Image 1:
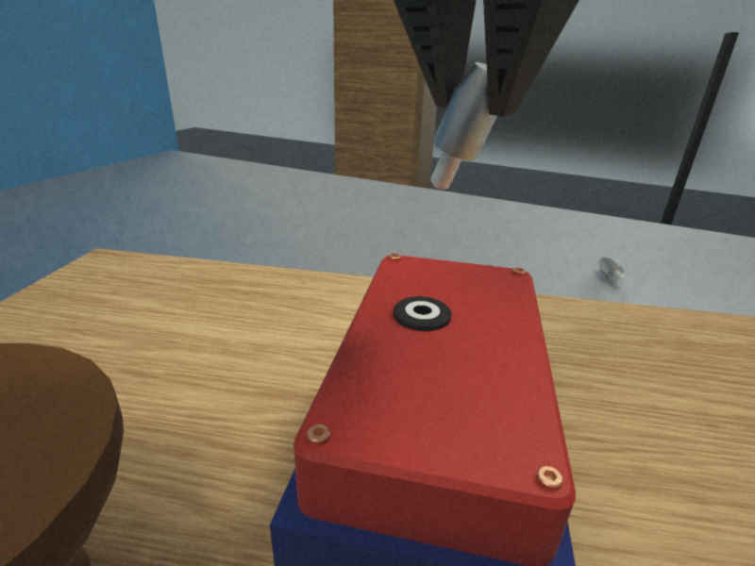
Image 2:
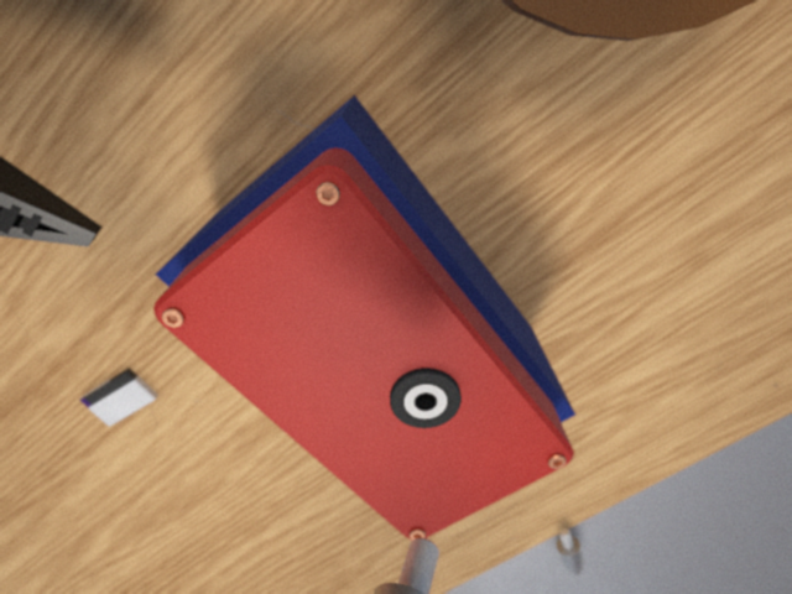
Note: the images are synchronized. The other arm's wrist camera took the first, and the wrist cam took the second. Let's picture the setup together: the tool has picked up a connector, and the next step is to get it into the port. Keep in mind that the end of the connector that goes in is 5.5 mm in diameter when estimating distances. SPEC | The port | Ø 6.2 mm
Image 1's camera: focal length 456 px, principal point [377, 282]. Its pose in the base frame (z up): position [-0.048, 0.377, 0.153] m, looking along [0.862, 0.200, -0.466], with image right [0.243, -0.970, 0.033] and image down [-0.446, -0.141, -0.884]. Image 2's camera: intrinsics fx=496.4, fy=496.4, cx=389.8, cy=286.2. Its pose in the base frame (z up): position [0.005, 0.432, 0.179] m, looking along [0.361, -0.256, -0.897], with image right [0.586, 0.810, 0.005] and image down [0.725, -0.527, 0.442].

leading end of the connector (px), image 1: [438, 185]
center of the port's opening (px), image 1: [422, 309]
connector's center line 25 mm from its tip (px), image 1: [479, 95]
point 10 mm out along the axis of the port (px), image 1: [425, 282]
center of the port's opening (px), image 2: [425, 401]
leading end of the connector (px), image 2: [425, 544]
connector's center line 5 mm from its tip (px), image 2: [418, 570]
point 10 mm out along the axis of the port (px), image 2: [428, 428]
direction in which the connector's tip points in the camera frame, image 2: [0.31, -0.50, 0.81]
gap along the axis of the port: 41.6 mm
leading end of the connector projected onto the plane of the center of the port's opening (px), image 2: [414, 398]
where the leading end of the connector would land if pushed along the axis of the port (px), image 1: [426, 315]

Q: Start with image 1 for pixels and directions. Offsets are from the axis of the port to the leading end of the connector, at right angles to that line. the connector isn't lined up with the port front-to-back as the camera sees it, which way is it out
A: forward, toward the camera

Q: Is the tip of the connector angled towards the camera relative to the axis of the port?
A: no

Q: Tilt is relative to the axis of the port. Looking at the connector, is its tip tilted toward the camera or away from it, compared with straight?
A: away

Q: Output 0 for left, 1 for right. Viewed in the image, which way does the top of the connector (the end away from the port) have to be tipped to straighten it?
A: 0

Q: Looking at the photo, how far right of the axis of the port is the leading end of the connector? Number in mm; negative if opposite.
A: 1.3

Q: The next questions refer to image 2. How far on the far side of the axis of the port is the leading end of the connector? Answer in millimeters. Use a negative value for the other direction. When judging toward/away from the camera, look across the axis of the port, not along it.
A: -1.5

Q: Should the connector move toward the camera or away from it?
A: away
